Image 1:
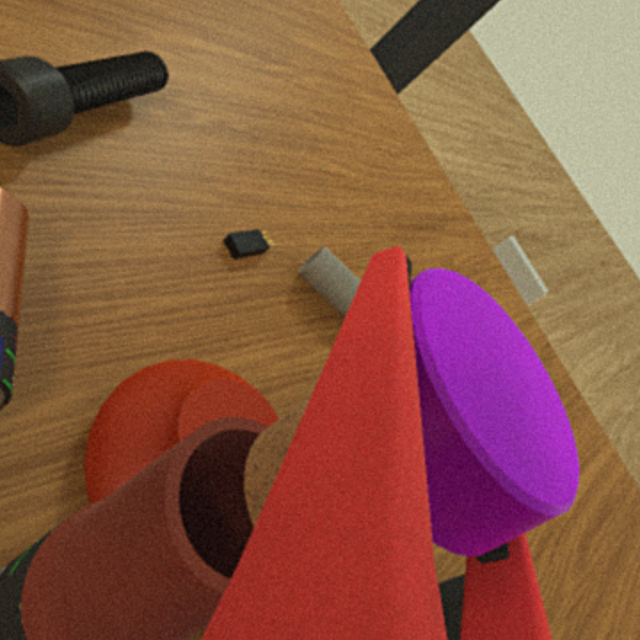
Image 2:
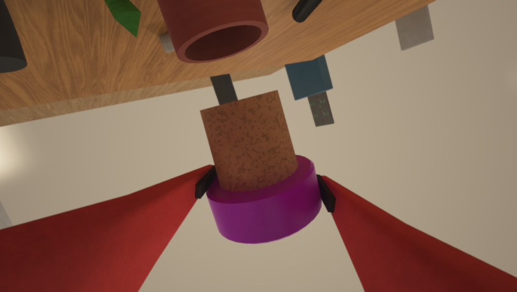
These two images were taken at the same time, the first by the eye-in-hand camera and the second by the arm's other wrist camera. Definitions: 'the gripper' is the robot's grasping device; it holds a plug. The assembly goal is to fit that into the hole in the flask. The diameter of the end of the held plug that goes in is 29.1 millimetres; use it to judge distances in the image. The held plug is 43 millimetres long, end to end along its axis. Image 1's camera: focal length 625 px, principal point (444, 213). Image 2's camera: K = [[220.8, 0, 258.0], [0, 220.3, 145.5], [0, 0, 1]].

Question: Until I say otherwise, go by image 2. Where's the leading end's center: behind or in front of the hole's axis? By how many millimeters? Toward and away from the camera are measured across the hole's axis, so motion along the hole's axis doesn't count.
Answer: 8.1 mm in front
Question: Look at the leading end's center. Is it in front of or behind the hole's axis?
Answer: in front
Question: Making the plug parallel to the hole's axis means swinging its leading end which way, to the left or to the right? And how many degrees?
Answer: 3° left
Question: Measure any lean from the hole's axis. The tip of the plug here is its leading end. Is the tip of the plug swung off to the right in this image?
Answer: Yes.
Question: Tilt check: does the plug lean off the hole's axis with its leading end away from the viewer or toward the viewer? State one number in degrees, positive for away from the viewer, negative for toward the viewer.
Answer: -4
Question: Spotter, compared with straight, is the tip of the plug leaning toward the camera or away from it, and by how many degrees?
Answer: Toward the camera, 4°
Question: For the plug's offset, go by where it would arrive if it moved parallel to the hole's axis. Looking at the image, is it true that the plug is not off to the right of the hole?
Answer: Yes
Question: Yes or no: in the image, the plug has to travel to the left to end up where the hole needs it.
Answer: No
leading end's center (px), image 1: (307, 496)
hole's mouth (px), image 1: (247, 500)
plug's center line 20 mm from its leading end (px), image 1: (392, 444)
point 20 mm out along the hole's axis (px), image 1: (312, 458)
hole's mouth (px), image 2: (223, 45)
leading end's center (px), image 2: (238, 100)
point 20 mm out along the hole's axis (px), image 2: (241, 97)
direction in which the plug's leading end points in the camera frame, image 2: [-0.25, -0.94, -0.21]
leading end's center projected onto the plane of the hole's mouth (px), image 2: (218, 38)
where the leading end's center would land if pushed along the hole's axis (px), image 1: (235, 540)
